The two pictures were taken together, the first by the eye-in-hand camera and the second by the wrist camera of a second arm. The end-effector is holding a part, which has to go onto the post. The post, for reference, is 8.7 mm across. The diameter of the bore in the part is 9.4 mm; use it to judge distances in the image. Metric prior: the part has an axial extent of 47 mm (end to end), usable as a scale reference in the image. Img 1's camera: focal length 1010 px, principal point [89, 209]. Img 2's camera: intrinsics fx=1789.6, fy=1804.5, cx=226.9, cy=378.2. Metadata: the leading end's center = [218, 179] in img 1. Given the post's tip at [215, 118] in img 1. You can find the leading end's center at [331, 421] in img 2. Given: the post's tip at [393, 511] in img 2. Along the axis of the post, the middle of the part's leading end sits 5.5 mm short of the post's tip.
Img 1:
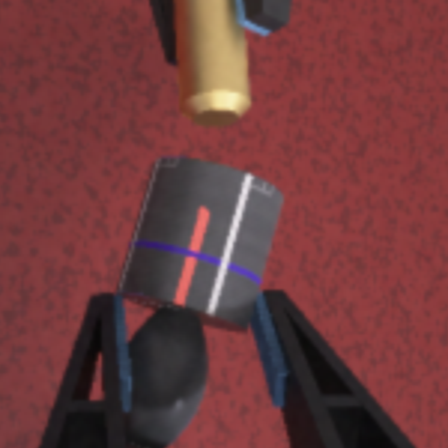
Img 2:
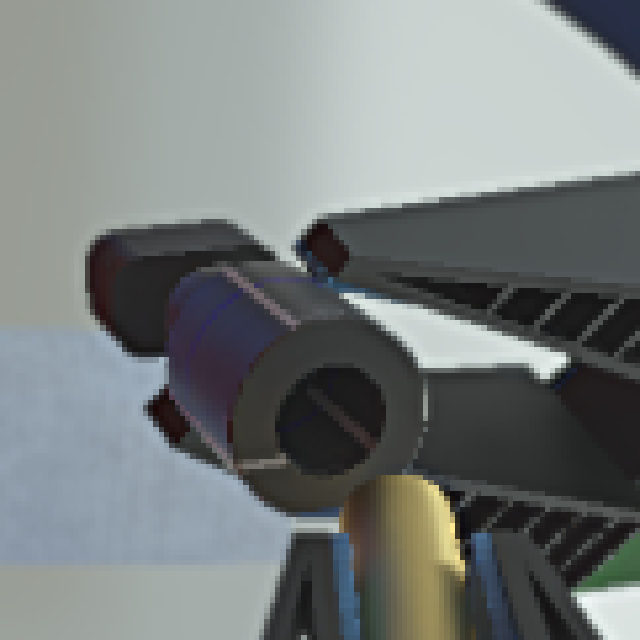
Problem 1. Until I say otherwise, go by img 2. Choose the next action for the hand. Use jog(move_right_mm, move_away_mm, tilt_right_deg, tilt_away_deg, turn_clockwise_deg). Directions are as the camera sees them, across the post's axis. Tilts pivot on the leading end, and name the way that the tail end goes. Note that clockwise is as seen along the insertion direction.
jog(3.9, 5.6, 19, -6, 0)
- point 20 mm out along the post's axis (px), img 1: [226, 275]
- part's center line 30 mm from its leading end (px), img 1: [152, 410]
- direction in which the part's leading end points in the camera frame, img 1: [0.29, -0.94, 0.17]
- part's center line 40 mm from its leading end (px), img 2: [183, 287]
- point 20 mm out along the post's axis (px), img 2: [374, 390]
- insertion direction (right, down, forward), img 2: [0.00, 0.46, -0.89]
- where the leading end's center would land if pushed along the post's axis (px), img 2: [335, 456]
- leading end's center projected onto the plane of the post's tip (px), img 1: [215, 139]
